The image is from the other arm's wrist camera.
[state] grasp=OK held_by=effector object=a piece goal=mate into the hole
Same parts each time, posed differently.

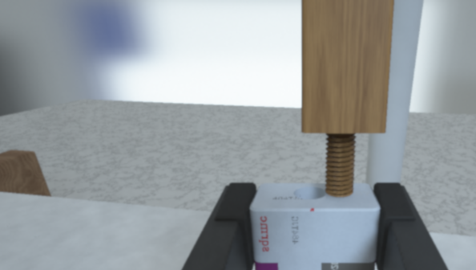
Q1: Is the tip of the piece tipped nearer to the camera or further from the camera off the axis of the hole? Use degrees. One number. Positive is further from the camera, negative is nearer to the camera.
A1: 0

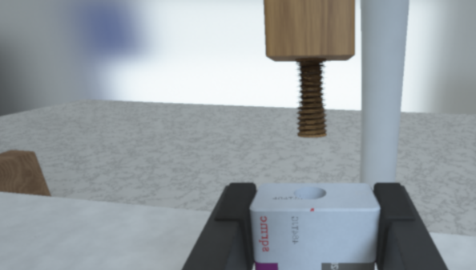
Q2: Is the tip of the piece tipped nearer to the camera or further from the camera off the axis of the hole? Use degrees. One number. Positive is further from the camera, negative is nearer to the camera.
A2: -5

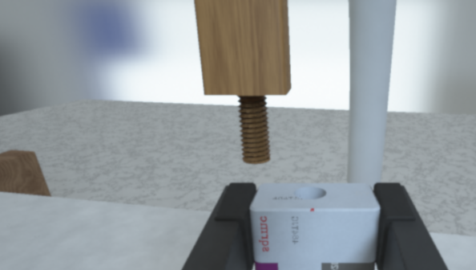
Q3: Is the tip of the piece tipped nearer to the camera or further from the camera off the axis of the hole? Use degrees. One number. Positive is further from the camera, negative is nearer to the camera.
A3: 0

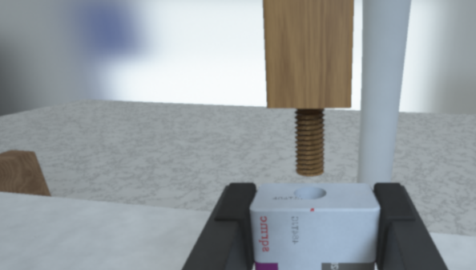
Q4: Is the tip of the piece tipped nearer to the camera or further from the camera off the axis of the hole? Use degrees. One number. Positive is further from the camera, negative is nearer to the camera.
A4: 0

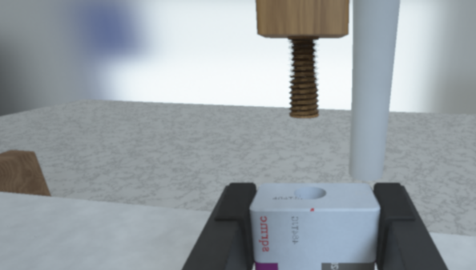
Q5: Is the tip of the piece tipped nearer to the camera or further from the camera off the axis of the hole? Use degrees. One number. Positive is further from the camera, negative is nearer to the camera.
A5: 0

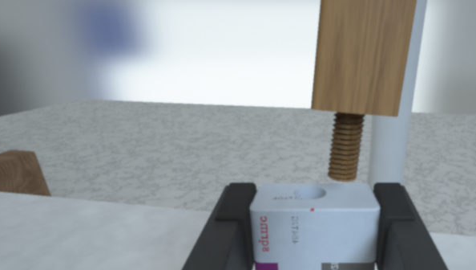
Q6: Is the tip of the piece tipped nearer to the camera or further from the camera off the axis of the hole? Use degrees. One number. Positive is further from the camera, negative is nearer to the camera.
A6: 1
